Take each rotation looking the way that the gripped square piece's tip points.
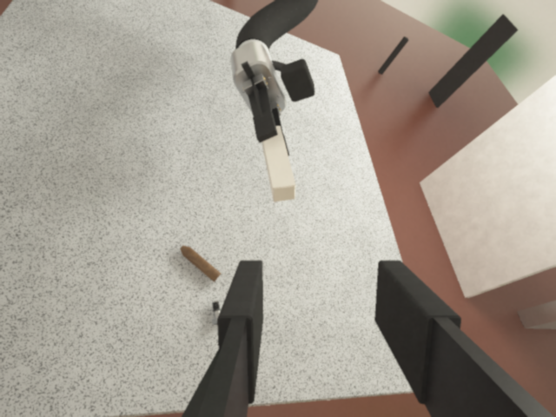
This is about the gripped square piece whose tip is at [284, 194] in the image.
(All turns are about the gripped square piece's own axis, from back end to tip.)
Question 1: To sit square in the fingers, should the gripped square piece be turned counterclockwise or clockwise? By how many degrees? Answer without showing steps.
22 deg clockwise
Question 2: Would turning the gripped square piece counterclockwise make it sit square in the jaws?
No
